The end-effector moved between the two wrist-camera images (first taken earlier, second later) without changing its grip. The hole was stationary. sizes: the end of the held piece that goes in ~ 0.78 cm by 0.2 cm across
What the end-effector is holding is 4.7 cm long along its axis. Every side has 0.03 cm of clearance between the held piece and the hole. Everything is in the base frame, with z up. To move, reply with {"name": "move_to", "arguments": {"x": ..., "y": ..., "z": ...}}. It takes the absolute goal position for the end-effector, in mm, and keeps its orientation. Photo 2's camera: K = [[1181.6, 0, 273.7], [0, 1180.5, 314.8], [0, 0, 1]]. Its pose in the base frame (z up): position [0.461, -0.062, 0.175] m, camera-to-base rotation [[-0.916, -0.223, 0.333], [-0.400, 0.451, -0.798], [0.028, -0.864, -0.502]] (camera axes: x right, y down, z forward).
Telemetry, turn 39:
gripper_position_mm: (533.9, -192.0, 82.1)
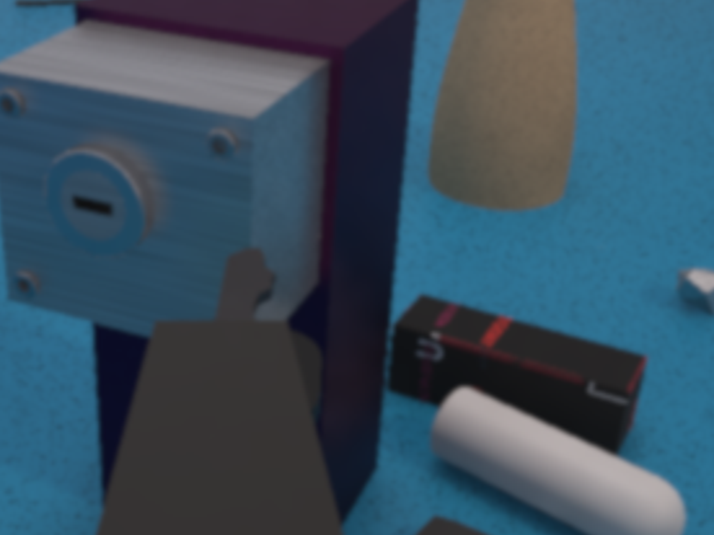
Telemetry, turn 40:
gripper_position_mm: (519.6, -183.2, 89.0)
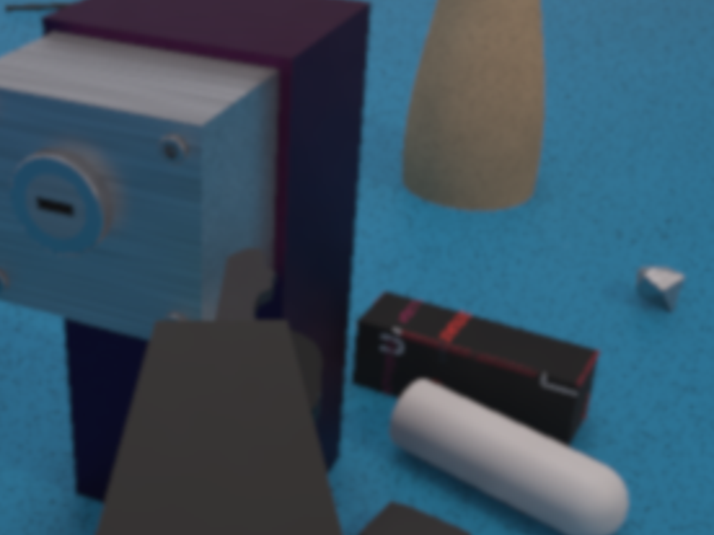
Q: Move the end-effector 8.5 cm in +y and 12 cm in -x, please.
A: {"name": "move_to", "arguments": {"x": 399.6, "y": -98.2, "z": 89.0}}
